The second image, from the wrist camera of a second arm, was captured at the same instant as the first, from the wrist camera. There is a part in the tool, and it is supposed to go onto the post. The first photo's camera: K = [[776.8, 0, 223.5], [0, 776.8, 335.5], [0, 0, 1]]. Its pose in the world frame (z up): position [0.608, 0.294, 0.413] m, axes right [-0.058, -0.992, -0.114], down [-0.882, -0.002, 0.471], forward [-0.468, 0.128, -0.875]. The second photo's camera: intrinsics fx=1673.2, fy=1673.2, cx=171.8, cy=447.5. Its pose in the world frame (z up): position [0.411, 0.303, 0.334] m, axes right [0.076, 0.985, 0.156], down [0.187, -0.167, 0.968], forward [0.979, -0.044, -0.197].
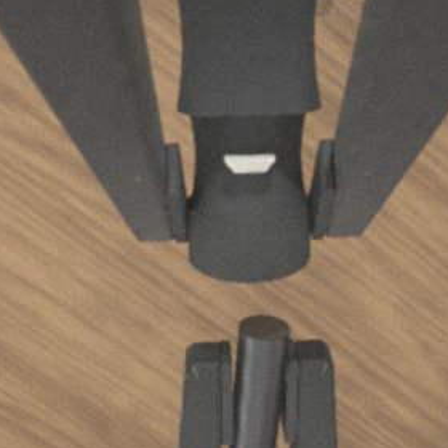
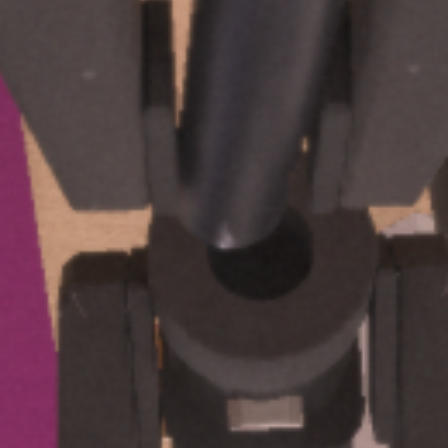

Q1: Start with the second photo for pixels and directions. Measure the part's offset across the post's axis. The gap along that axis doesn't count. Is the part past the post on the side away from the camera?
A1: Yes
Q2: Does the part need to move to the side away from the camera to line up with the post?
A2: No
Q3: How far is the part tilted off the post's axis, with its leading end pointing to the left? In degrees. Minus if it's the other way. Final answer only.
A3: 5
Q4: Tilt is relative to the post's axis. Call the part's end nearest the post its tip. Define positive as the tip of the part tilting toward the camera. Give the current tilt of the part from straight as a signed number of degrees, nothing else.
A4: 2
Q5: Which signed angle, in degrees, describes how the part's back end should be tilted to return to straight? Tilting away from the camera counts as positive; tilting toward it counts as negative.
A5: -2°
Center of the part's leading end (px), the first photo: [249, 257]
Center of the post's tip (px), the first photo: [264, 327]
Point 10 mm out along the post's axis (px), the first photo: [269, 278]
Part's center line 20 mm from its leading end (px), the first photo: [247, 143]
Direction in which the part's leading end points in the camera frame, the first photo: [0.03, 0.86, 0.50]
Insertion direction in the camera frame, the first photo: [-0.06, 0.86, 0.51]
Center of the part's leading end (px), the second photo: [261, 249]
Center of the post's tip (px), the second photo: [229, 193]
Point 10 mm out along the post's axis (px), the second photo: [220, 236]
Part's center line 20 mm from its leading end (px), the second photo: [259, 316]
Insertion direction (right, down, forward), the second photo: [0.04, -0.24, -0.97]
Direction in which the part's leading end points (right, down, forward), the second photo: [-0.05, -0.23, -0.97]
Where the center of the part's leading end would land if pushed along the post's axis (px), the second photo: [276, 189]
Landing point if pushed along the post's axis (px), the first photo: [243, 325]
